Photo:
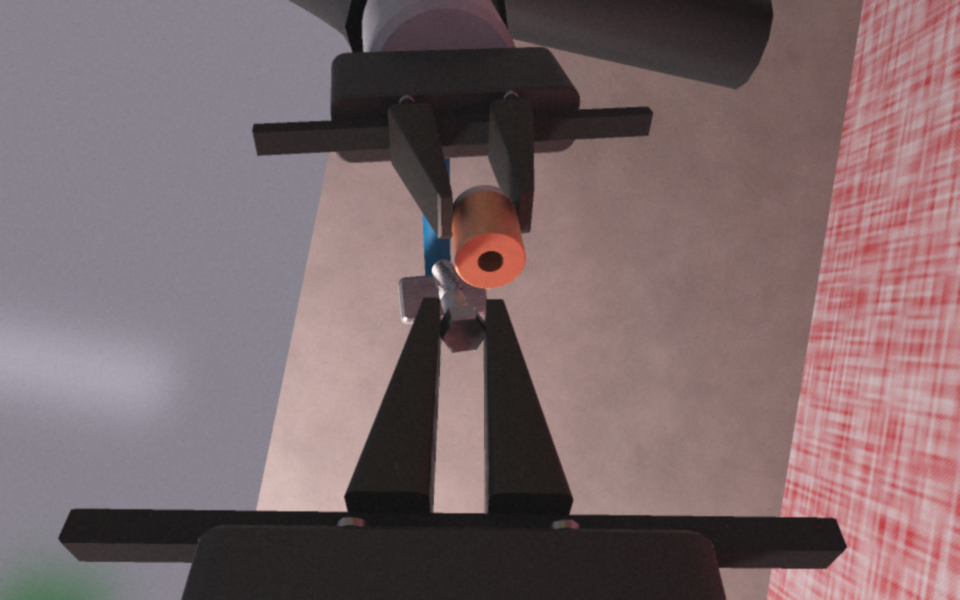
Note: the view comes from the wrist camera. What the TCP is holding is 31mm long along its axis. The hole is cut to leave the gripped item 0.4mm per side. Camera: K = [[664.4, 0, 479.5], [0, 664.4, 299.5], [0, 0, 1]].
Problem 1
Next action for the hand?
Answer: Tilt the gripped item's back end 8 degrees left and 9 degrees farther from the camera, pivoting on its tip. Shift the gripped item 12 mm right. Then slide it straight in.
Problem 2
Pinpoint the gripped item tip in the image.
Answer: (443,269)
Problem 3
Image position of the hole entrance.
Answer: (490,261)
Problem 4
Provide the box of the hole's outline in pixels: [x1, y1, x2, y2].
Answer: [477, 250, 503, 272]
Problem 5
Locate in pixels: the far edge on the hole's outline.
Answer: (491,271)
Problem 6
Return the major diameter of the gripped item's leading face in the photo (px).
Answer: 22
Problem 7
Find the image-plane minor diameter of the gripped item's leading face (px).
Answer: 20
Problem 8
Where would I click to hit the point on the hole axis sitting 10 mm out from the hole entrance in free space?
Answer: (494,286)
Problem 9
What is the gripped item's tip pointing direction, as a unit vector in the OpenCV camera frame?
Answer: [-0.20, -0.50, 0.85]
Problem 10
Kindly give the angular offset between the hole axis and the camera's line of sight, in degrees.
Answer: 37
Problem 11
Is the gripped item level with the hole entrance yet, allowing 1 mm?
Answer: Yes
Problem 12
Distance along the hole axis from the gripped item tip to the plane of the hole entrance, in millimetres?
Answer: 1 mm
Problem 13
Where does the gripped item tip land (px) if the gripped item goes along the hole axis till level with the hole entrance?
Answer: (443,267)
